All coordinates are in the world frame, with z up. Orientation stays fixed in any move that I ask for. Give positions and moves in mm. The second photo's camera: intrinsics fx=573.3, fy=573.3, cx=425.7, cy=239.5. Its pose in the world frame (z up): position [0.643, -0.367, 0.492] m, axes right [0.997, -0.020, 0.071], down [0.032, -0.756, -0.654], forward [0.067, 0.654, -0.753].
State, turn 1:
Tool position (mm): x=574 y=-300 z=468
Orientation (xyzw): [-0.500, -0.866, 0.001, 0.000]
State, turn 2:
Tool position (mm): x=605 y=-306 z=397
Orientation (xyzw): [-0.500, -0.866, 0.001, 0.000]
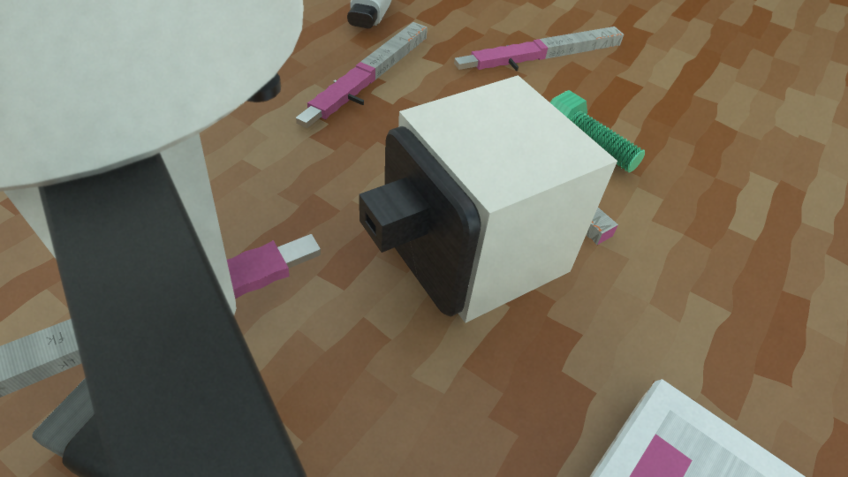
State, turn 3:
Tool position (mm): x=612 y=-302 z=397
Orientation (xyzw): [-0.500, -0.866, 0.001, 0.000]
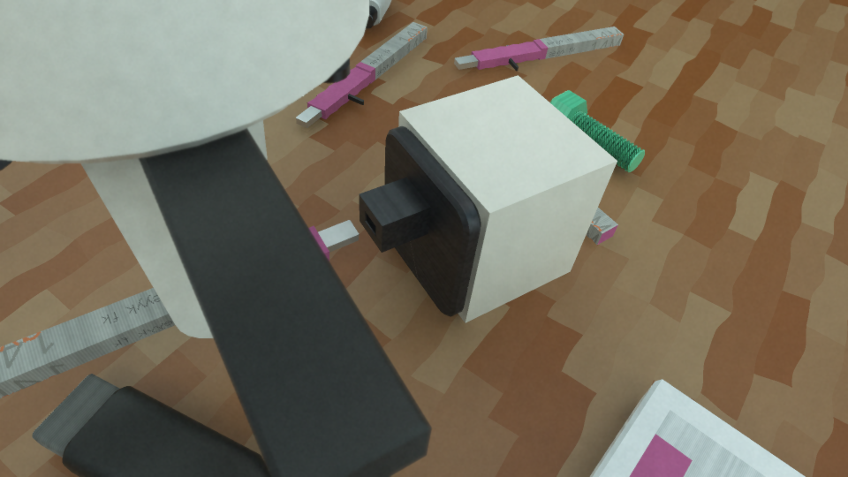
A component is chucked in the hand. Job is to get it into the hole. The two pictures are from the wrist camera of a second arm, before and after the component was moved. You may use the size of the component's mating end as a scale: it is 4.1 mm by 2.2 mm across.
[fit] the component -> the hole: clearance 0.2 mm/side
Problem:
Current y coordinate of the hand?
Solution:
-302 mm
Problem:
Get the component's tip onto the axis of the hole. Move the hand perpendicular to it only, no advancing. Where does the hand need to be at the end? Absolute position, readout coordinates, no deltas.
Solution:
x=612 y=-302 z=397
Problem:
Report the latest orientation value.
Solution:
[-0.500, -0.866, 0.001, 0.000]
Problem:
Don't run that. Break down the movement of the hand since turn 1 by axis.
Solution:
x=38 y=-2 z=-71
